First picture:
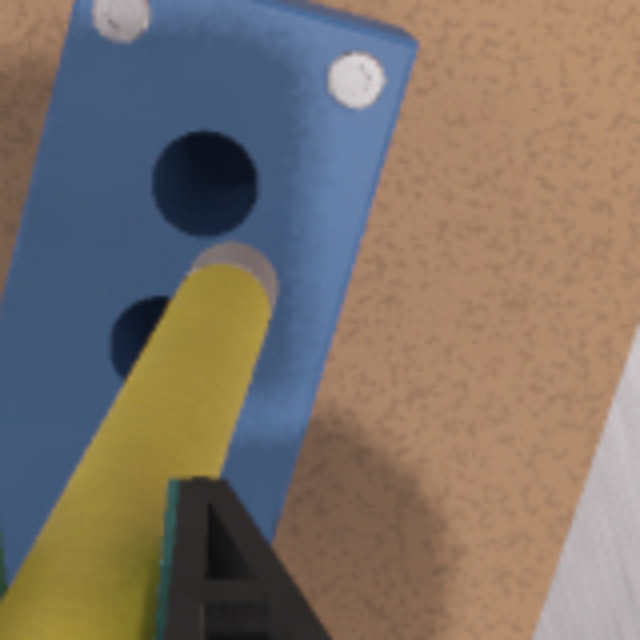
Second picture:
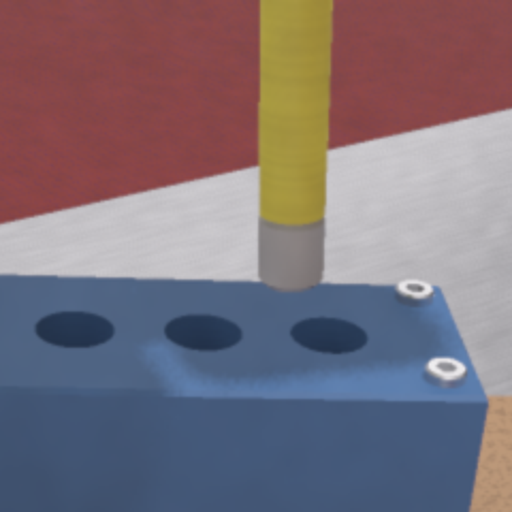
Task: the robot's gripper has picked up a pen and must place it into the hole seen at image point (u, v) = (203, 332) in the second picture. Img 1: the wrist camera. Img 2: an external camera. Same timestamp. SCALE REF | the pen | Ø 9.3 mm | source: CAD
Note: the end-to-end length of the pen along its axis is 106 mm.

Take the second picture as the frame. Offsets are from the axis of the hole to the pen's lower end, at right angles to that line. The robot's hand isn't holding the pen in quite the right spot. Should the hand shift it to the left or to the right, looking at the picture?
It should shift it to the left.
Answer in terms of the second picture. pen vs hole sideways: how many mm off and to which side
12 mm, right
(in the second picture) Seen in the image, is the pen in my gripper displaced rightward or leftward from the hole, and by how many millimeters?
Rightward, 12 mm
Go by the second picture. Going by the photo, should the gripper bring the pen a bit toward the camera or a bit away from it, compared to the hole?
A bit away from the camera, 4 mm.
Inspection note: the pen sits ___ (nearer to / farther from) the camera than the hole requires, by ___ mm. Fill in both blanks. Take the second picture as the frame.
Nearer to, 4 mm
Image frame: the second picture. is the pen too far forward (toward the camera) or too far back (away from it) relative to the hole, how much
too far forward, 4 mm
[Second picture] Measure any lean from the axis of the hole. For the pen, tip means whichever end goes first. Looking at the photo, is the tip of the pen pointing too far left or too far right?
It's pointing too far right.
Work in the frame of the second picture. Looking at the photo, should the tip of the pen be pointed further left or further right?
It should be pointed further left.
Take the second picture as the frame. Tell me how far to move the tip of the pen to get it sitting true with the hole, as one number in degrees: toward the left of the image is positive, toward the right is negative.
4°
